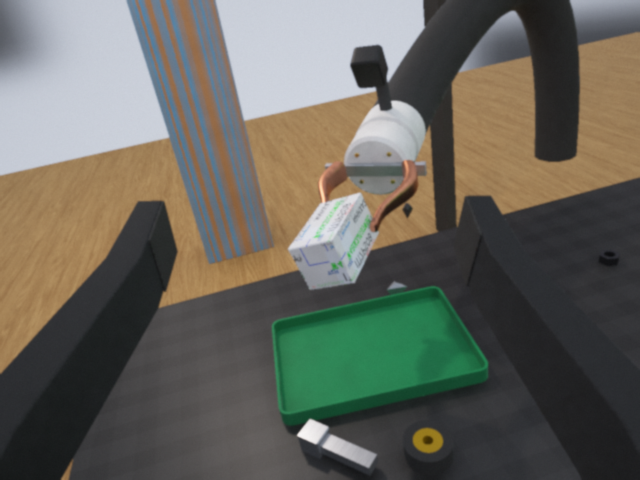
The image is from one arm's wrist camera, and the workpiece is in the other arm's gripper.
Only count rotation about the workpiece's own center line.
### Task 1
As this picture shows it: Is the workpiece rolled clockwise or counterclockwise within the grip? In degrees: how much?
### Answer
15.8° counterclockwise

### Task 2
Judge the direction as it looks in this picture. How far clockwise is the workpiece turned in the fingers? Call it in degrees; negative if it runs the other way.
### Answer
-15.8

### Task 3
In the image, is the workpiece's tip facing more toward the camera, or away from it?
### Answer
Toward
